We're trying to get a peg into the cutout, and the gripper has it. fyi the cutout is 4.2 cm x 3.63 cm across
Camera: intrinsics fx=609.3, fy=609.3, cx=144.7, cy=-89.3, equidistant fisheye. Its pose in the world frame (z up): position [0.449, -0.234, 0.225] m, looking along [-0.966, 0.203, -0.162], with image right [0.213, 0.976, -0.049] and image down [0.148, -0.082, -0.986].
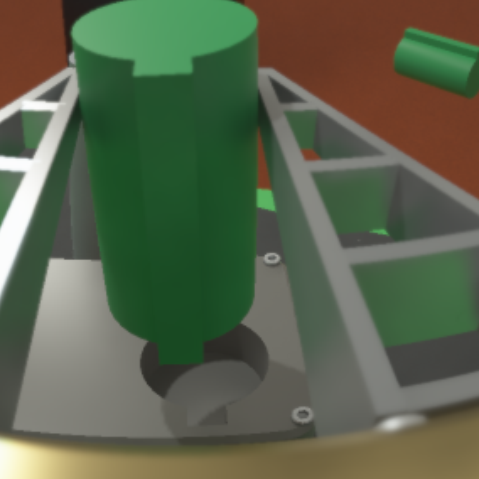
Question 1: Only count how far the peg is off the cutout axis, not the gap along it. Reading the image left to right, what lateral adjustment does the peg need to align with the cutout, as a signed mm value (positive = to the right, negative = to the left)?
+6.0 mm
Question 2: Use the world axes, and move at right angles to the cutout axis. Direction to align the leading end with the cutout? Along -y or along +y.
+y
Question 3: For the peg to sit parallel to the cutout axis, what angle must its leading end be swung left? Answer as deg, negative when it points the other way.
1
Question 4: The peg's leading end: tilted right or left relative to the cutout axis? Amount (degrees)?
right, 1°
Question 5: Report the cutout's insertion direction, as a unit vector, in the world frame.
[0.00, 0.00, -1.00]
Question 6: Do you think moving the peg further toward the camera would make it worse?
Yes
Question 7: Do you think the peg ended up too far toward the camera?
Yes
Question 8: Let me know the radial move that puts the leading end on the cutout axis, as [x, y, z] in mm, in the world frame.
[-4.5, 7.5, 0.0]
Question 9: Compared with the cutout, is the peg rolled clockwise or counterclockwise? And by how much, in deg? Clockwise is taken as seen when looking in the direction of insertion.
0°
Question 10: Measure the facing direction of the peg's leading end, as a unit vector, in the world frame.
[0.00, 0.02, -1.00]
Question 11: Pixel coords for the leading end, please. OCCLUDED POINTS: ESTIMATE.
(180, 292)
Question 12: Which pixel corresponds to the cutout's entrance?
(204, 359)
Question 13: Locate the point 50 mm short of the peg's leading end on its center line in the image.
(170, 119)
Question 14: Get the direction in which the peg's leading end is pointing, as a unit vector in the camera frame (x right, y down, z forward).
[0.07, 0.98, 0.16]
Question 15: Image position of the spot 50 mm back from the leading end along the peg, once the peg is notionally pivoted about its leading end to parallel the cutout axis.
(175, 119)
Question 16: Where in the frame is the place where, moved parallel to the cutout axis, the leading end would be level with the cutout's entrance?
(183, 376)
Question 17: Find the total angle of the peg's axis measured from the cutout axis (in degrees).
1°
